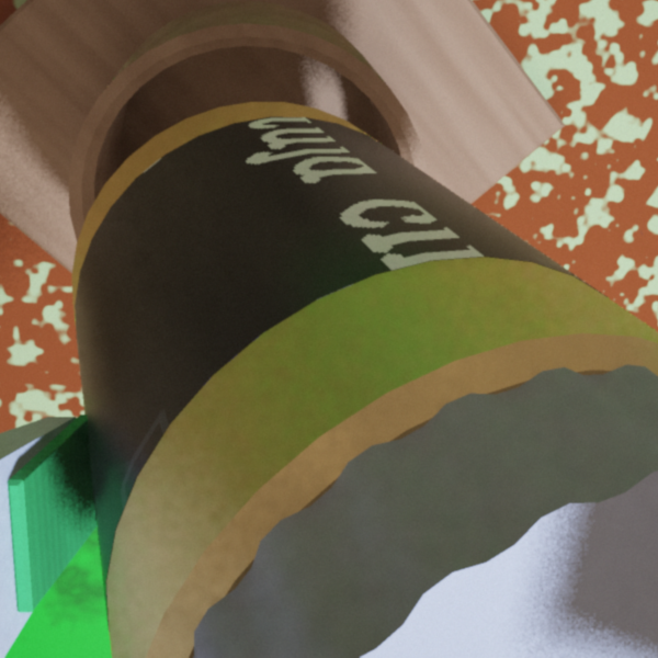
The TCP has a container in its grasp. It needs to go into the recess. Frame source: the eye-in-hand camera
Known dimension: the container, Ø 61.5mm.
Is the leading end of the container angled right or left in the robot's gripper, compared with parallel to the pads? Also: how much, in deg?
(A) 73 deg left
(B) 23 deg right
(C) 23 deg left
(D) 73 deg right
C

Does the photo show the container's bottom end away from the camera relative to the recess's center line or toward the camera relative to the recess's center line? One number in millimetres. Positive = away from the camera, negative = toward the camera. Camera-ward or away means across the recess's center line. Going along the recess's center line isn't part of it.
+3.0

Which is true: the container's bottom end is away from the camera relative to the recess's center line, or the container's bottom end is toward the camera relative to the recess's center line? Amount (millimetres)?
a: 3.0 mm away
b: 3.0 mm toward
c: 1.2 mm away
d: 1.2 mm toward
a

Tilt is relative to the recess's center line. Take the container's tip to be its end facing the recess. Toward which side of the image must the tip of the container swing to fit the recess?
Right

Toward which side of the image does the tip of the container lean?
Left

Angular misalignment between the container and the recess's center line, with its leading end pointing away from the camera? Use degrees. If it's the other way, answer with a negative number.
0

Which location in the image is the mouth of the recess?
(256, 204)

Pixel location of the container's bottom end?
(259, 272)

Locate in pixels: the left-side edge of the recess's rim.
(93, 209)

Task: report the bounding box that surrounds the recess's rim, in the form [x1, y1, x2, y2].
[93, 48, 407, 340]

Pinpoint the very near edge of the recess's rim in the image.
(250, 47)

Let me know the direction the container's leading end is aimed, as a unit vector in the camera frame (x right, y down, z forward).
[-0.39, -0.35, 0.85]

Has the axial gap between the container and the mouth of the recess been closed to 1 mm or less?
No

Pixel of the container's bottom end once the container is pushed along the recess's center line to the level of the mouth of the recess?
(257, 218)
